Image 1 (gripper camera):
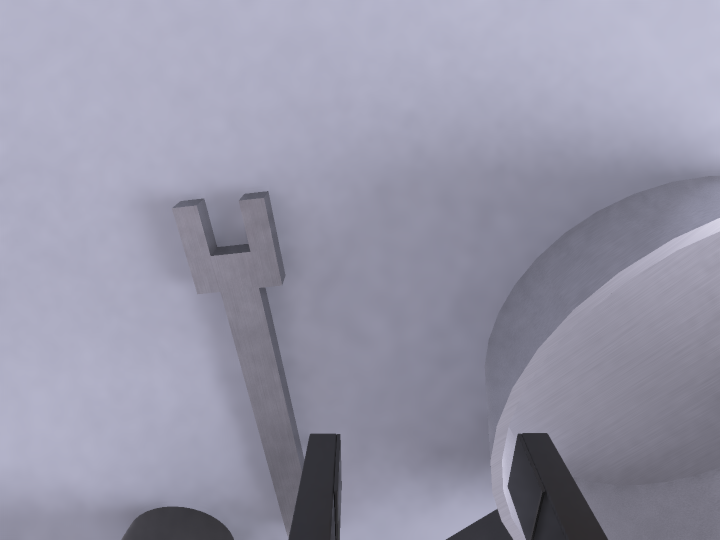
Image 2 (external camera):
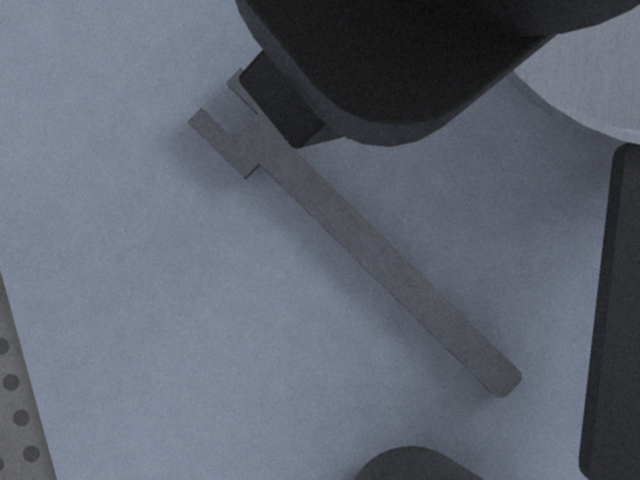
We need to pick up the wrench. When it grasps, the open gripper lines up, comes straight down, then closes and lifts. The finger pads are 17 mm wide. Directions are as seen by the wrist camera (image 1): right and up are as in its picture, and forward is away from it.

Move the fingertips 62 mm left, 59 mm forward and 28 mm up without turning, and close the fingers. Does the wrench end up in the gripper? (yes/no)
yes

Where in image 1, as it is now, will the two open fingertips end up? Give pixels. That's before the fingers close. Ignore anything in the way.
(177, 316) and (287, 316)

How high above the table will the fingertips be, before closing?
5 mm

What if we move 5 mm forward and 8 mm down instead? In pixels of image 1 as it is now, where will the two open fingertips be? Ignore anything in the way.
(342, 482) and (505, 482)

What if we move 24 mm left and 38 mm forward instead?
(271, 411) and (397, 410)

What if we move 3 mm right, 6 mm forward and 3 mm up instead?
(355, 438) and (517, 438)

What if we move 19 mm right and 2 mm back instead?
(424, 464) and (598, 464)
